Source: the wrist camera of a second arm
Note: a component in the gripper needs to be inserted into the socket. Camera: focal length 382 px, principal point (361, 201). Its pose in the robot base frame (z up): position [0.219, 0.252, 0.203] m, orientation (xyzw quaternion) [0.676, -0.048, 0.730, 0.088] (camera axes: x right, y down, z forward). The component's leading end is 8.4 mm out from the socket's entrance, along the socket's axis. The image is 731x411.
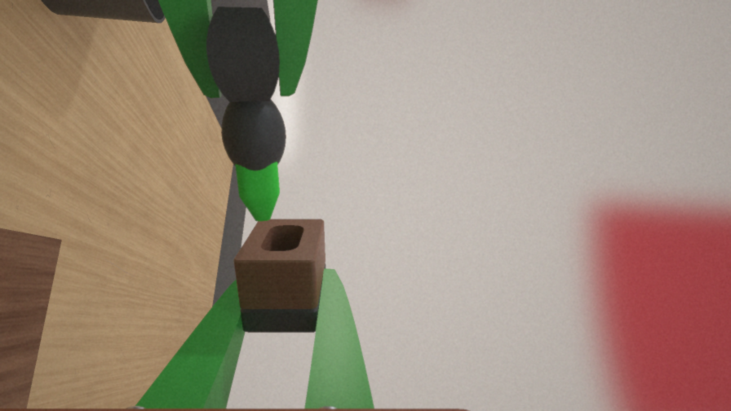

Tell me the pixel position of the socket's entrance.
(283, 237)

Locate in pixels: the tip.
(262, 216)

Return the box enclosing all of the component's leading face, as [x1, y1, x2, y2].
[255, 211, 270, 221]

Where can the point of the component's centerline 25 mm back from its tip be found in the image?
(253, 125)

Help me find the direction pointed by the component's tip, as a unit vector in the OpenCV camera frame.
[0.00, 0.94, 0.35]

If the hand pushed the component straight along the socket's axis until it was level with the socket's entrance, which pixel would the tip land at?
(265, 243)

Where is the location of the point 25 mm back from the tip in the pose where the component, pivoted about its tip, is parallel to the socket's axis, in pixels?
(253, 125)

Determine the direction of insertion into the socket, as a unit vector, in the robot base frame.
[0.16, -0.98, 0.08]

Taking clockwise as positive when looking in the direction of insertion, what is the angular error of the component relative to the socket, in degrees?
-13°

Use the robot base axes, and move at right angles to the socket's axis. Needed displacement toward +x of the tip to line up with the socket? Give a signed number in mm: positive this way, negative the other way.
3.6

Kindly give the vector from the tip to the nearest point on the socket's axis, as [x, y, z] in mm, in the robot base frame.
[3.6, 1.0, 4.6]

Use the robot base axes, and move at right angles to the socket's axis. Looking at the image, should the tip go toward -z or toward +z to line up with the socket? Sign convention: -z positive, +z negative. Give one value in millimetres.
-4.6

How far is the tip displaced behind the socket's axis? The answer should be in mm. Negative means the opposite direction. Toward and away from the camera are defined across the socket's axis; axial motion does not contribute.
-2.8

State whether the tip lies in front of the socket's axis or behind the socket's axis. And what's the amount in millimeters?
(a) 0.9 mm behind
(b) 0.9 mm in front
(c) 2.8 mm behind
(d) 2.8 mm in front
d
